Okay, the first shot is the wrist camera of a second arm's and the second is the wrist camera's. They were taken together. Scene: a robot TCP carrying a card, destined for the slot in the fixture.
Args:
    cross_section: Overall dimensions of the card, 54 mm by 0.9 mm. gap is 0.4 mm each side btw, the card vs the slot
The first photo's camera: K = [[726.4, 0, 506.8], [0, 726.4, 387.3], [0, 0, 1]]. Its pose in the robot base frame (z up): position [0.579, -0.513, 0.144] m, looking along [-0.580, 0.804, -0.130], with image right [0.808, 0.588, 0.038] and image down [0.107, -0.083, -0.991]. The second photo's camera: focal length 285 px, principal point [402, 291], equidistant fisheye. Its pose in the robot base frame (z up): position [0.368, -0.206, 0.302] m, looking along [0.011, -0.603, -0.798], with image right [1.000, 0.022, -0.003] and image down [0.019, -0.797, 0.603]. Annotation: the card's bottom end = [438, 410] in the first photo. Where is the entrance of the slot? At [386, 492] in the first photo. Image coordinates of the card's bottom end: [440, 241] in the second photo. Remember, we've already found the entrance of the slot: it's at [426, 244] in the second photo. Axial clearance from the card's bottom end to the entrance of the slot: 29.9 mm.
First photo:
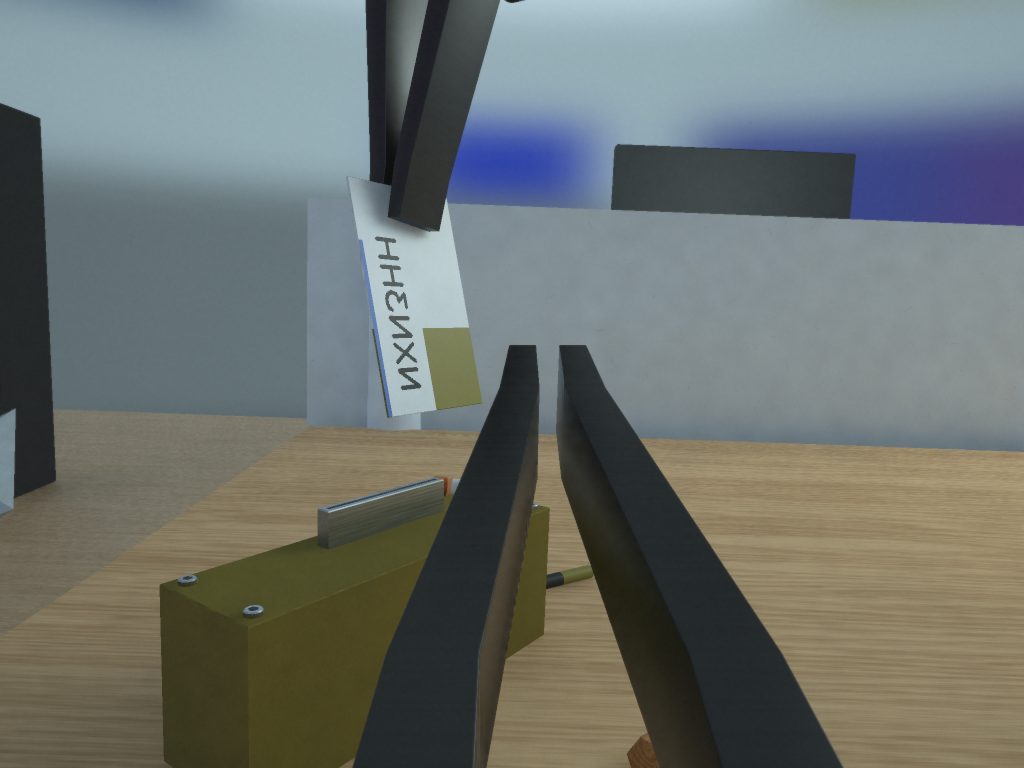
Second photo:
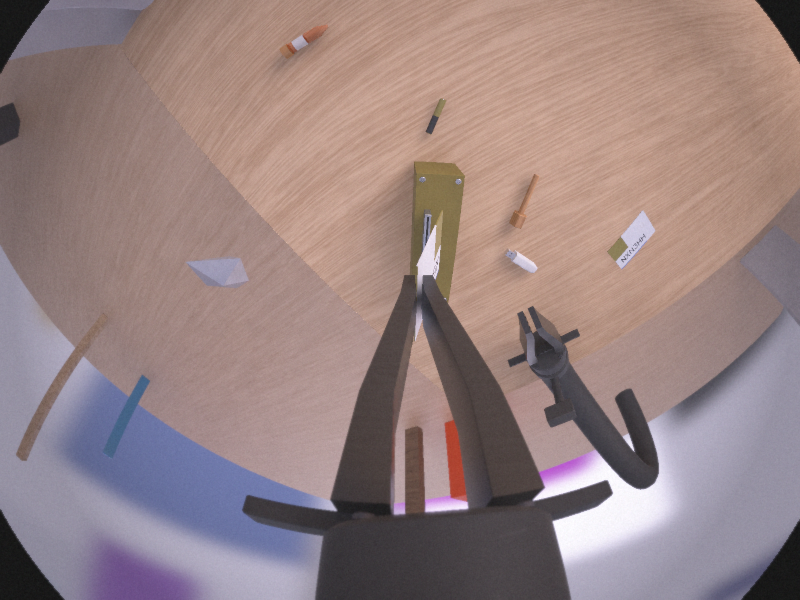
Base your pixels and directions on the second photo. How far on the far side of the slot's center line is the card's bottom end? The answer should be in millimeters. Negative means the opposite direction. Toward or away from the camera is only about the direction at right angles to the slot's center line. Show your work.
The second photo: tip at [440, 241], slot at [426, 244]
The first photo: tip at [438, 410], slot at [386, 492]
Let g be the gap along the axis, d the offset away from the second photo's camera, and s the offset to the right in the second photo
s ≈ 12.5 mm
In the second photo it looks -0.8 mm out along the axis: 0.47 g + 0.88 d - 0.04 s = -0.8
In the first photo it looks 30.7 mm out along the axis: 0.96 g - 0.23 d - 0.14 s = 30.7
Solving: g = 29.9 mm, d = -16.3 mm
Answer: -16.3
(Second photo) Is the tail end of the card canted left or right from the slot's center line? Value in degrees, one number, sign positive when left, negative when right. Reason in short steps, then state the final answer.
Tip at [440, 241]
50 mm back along its center line: [428, 274]
If it were straight, that would be at [448, 276]
The difference has a component of 19.5 px left
At about 1.53 px/mm, that's 19.5 / 1.53 = 12.7 mm
Its tail end leans asin(12.7 / 50) = 15° that way, so its tip points right
Answer: 15
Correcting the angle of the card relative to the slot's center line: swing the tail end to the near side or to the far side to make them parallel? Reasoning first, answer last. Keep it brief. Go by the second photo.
Tip at [440, 241]
50 mm back along its center line: [428, 274]
If it were straight, that would be at [448, 276]
The difference has a component of 4.3 px to the near side
At about 1.26 px/mm, that's 4.3 / 1.26 = 3.4 mm
Its tail end leans asin(3.4 / 50) = 4° that way, so its tip points to the far side
Answer: Far side
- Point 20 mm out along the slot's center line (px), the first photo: [387, 439]
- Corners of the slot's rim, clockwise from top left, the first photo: [327, 507], [433, 478], [436, 479], [330, 508]
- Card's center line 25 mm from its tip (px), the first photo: [427, 344]
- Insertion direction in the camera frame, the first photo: [-0.04, 0.99, 0.13]
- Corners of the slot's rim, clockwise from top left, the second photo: [427, 217], [429, 217], [425, 268], [423, 268]
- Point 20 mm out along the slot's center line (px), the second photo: [427, 255]
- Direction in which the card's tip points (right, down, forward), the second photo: [0.27, -0.57, 0.77]
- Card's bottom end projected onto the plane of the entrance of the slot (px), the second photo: [436, 226]
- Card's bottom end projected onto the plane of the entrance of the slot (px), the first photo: [436, 487]
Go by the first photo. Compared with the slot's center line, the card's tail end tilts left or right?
Left
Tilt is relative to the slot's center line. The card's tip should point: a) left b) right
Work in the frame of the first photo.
a
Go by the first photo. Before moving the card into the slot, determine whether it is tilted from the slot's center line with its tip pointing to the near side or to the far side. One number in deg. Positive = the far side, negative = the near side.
-11
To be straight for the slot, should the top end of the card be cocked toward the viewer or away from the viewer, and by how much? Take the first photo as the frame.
Toward the viewer, 11°
